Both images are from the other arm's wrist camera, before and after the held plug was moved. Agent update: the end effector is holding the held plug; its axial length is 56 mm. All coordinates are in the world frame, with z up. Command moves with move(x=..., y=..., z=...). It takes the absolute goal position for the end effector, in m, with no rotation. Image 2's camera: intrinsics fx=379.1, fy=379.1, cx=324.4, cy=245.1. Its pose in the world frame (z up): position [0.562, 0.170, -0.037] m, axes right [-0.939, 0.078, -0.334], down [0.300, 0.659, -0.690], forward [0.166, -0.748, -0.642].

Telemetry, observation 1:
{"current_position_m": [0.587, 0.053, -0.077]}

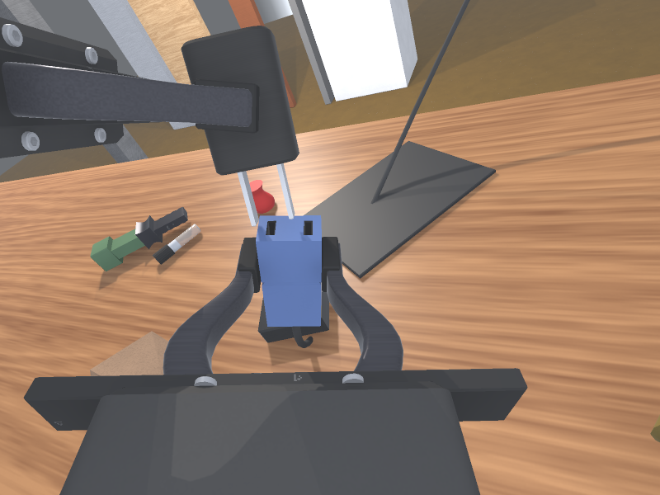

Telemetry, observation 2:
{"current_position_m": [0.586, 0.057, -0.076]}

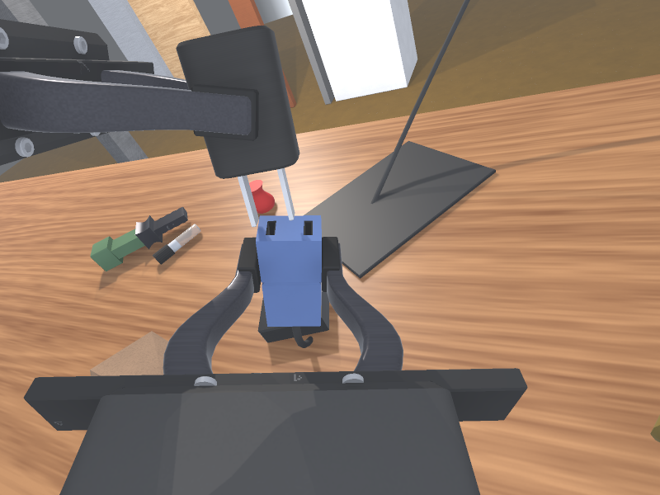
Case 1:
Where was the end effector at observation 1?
[0.587, 0.053, -0.077]
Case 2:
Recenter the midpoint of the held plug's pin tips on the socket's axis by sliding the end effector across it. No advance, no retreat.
move(x=0.581, y=0.057, z=-0.078)
